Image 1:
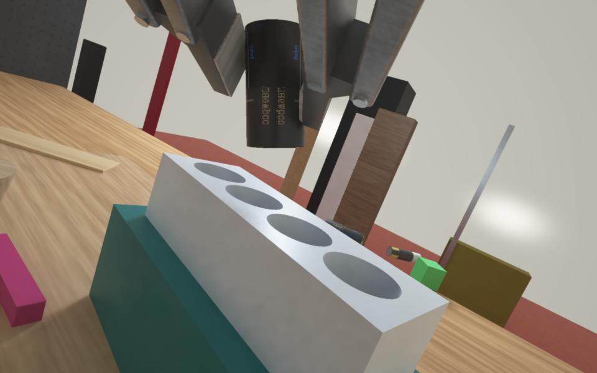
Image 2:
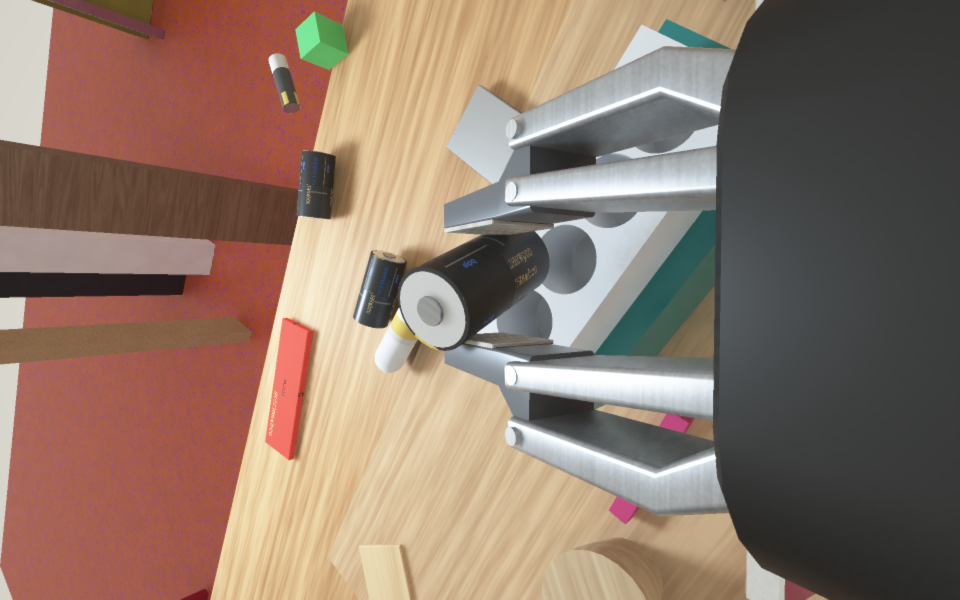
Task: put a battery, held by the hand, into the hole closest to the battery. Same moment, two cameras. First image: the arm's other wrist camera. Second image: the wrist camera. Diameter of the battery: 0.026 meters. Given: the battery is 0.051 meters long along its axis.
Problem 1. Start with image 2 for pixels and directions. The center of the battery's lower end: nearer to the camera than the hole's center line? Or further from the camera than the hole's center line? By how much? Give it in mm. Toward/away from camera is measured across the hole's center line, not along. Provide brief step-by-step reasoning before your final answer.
Image 2: leading end at [517, 257], hole at [564, 259]
Image 1: leading end at [275, 146], hole at [254, 196]
Let g be the gap along the axis, d the offset away from image 2's camera, and s the offset downward in image 2
s ≈ 0.6 mm
In image 2 it looks 16.6 mm out along the axis: 0.46 g + 0.89 d = 16.6
In image 1 it looks 24.3 mm out along the axis: 0.97 g + 0.25 d + 0.08 s = 24.3
Solving: g = 23.3 mm, d = 6.6 mm
Answer: 6.6 mm further
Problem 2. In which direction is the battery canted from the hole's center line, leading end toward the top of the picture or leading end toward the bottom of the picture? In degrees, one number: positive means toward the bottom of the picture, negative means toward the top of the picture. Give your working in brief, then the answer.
Leading end at [517, 257]
50 mm back along its center line: [431, 310]
If it were straight, that would be at [421, 250]
The difference has a component of 59.4 px toward the bottom of the picture
At about 3.52 px/mm, that's 59.4 / 3.52 = 16.9 mm
Its back end leans asin(16.9 / 50) = 20° that way, so its leading end points toward the top of the picture
Answer: -20
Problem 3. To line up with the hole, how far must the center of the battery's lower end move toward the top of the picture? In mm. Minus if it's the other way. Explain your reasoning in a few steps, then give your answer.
Leading end at [517, 257], hole at [564, 259]
Gap along the axis ≈ 23.5 mm
Pushed straight in, it lands at [549, 259]
Its miss has a component of 1.5 px toward the bottom of the picture
Scale that way ≈ 2.58 px/mm
Offset = 1.5 / 2.58 = 0.6 mm
Answer: 0.6
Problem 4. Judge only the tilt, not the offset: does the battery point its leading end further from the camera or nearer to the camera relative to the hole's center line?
Further
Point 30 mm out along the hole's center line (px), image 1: [277, 133]
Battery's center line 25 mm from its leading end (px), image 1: [275, 89]
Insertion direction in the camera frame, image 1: [-0.35, 0.92, 0.19]
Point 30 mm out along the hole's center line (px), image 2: [522, 256]
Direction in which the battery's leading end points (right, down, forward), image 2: [0.54, -0.36, 0.76]
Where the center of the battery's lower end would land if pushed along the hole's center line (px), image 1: [258, 194]
